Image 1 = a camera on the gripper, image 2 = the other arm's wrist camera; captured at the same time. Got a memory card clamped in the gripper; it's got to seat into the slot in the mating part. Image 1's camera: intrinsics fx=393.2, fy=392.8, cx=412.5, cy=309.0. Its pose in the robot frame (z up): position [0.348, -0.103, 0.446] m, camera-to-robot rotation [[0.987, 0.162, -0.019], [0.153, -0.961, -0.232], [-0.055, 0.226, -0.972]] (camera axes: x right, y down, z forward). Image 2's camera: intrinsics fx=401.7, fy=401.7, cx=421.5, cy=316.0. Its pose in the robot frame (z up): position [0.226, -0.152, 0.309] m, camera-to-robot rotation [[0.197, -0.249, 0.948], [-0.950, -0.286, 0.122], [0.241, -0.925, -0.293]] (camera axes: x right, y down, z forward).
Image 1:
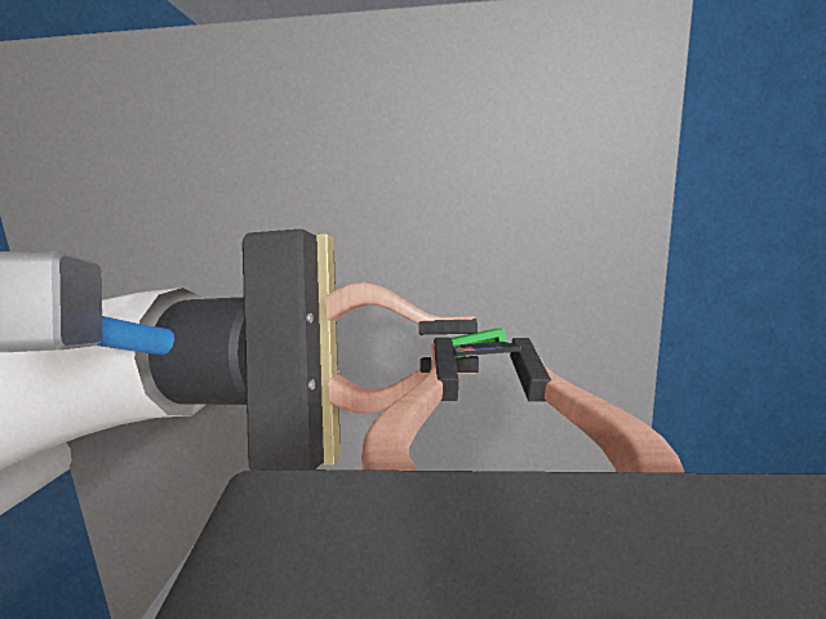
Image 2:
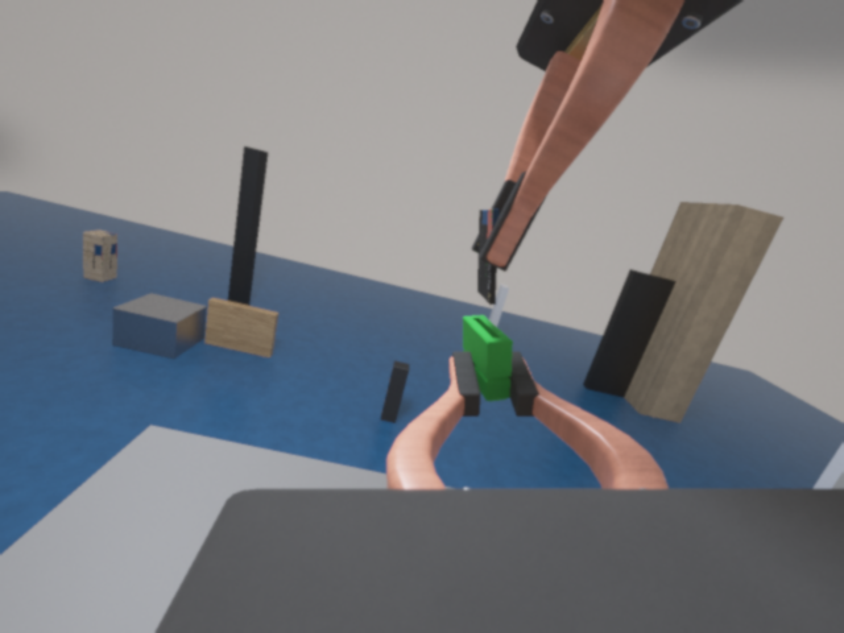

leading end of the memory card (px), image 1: (476, 345)
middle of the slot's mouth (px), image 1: (473, 344)
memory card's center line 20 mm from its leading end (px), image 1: (483, 348)
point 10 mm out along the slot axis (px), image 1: (475, 346)
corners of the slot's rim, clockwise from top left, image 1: (447, 347), (498, 336), (499, 342), (448, 353)
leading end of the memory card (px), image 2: (485, 297)
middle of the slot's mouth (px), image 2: (485, 327)
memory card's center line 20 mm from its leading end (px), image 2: (487, 243)
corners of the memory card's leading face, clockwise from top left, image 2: (477, 291), (482, 291), (495, 304), (489, 305)
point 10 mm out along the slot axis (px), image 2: (486, 302)
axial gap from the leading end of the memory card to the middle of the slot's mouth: 11.6 mm
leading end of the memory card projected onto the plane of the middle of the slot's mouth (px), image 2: (484, 327)
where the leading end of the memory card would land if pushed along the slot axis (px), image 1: (473, 344)

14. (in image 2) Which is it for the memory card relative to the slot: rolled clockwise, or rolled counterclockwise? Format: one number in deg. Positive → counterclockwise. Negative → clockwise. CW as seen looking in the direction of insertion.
-8

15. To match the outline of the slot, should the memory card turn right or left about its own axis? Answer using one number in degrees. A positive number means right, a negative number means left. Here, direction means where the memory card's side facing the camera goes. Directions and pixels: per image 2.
+8

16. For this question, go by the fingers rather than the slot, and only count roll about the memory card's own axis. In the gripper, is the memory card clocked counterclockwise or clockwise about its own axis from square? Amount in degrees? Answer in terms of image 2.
5° counterclockwise
